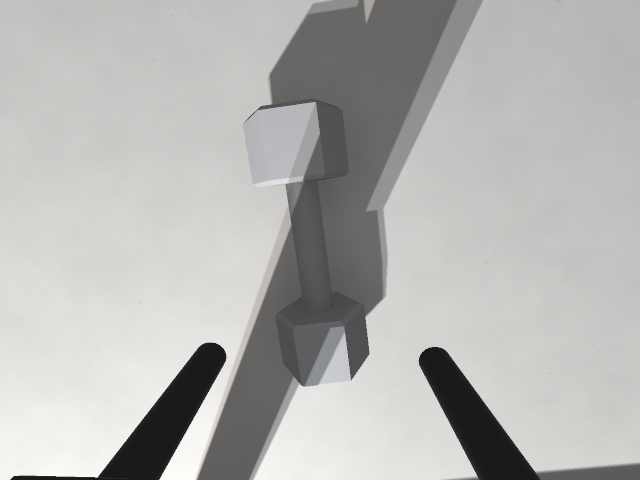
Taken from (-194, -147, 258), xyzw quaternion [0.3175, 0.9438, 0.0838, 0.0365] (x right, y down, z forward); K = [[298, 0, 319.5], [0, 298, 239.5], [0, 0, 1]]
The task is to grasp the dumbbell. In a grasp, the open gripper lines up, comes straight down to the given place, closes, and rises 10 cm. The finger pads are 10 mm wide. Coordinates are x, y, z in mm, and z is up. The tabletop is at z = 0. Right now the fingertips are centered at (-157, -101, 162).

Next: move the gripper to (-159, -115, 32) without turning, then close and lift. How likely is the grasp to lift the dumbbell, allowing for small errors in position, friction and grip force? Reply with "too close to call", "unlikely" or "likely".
too close to call

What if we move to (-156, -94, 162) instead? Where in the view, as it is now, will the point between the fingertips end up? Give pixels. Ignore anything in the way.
(332, 370)

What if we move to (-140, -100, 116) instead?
(297, 324)

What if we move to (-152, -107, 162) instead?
(299, 350)

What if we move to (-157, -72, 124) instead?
(358, 355)
